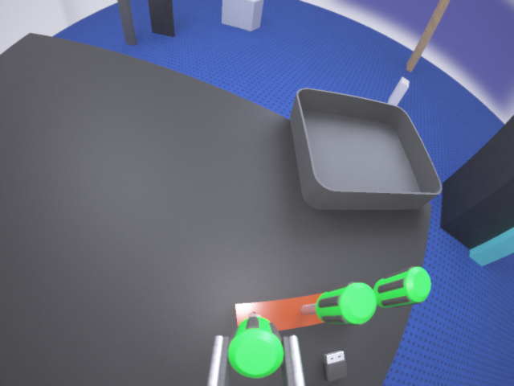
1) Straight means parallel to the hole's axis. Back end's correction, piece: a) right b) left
a

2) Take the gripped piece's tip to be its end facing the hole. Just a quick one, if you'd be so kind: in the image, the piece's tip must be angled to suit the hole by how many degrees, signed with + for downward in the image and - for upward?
+8°

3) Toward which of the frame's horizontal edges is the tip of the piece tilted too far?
Toward the top edge

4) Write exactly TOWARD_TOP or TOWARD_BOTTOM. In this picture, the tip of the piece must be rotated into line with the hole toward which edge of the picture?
TOWARD_BOTTOM

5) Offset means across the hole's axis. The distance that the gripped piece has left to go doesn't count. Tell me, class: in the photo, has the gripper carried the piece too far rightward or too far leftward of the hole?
It has carried it too far rightward.

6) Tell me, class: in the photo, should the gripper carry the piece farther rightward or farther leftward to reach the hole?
It should carry it farther leftward.

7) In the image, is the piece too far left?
No
